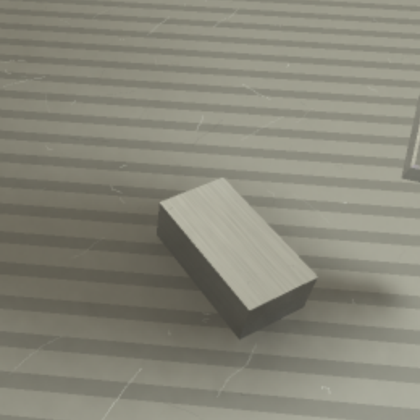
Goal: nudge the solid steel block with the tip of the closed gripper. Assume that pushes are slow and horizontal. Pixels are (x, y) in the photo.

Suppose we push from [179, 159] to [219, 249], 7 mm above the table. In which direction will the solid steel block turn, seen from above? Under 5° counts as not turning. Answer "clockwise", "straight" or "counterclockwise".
straight
